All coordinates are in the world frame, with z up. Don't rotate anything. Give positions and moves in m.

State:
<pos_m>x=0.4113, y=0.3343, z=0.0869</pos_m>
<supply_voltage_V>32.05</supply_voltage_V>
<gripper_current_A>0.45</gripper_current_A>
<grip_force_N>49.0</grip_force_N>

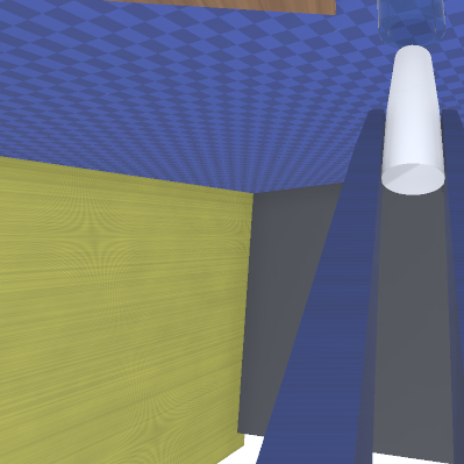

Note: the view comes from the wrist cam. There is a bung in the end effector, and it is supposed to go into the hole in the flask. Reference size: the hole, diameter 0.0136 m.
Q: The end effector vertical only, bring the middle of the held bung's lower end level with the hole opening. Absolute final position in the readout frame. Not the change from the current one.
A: x=0.4113, y=0.3343, z=0.0797
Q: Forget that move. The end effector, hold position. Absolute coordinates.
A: x=0.4113, y=0.3343, z=0.0869
